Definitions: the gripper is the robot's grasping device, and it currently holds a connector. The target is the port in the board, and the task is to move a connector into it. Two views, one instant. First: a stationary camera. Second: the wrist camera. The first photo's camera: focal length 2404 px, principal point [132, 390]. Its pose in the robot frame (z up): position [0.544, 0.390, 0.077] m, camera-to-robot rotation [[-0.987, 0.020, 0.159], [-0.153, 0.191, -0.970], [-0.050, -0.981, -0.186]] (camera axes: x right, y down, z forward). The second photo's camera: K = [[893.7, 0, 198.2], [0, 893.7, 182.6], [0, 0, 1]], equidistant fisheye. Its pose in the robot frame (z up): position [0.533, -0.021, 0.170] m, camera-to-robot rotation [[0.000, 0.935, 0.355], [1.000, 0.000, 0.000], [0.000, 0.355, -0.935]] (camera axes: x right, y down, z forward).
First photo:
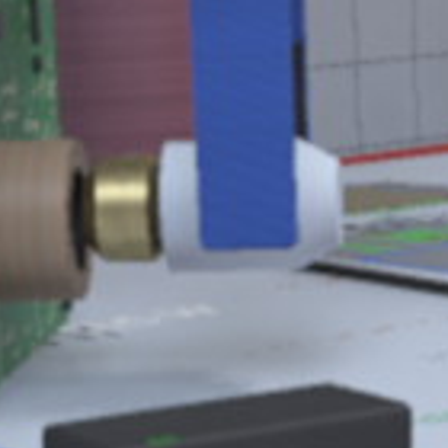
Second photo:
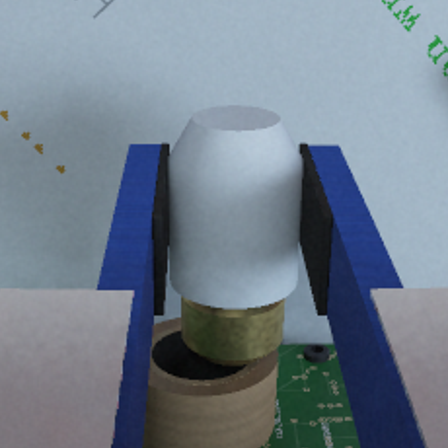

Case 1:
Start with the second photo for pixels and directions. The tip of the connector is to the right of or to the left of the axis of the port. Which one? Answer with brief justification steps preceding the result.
Tip at [232, 346], port at [201, 353]
Gap along the axis ≈ 2.7 mm
Pushed straight in, it lands at [232, 359]
Its miss has a component of 30.5 px to the right
Scale that way ≈ 5.47 px/mm
Offset = 30.5 / 5.47 = 5.6 mm
Answer: right
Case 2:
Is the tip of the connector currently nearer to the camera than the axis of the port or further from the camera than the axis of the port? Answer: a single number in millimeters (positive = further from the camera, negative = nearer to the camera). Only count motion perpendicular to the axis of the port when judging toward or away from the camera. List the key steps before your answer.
The second photo: tip at [232, 346], port at [201, 353]
The first photo: tip at [89, 210], port at [79, 219]
Let g be the gap along the axis, d the offset away from the second photo's camera, and s the offset to the right in the second photo
s ≈ 5.6 mm
In the second photo it looks 1.2 mm out along the axis: 0.85 g + 0.53 d - 0.01 s = 1.2
In the first photo it looks -1.5 mm across the axis (down is positive): 1.0 d + 0.09 s = -1.5
Solving: g = 2.7 mm, d = -2.0 mm
Answer: -2.0
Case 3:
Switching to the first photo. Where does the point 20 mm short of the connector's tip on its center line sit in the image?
[204, 206]
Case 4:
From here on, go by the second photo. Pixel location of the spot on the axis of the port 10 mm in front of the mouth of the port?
[201, 305]
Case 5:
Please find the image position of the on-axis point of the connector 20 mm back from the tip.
[234, 246]
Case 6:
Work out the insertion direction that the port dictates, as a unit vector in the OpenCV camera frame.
[0.00, 0.93, 0.35]
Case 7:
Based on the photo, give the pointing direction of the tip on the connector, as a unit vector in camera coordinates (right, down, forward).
[0.00, 0.93, 0.35]
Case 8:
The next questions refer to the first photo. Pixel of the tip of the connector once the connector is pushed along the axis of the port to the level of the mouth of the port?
[73, 210]
